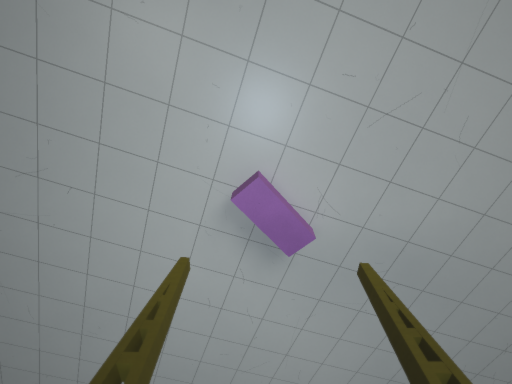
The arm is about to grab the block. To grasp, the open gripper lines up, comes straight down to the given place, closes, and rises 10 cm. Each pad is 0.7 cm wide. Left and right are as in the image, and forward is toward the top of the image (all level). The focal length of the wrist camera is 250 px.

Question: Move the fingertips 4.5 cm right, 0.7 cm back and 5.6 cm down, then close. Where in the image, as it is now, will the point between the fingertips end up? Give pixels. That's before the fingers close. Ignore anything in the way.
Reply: (333, 221)

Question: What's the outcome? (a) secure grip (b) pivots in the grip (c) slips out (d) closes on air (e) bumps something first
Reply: e

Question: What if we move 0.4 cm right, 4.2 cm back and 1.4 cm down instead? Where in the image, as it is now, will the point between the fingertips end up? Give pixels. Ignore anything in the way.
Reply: (276, 305)

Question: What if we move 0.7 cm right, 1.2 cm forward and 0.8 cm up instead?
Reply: (291, 257)

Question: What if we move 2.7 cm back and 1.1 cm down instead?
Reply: (271, 291)

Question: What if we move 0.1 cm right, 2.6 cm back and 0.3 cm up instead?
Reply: (274, 309)

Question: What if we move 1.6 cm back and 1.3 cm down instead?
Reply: (271, 272)

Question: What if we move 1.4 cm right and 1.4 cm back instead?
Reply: (301, 288)

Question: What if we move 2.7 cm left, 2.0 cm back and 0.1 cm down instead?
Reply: (221, 294)
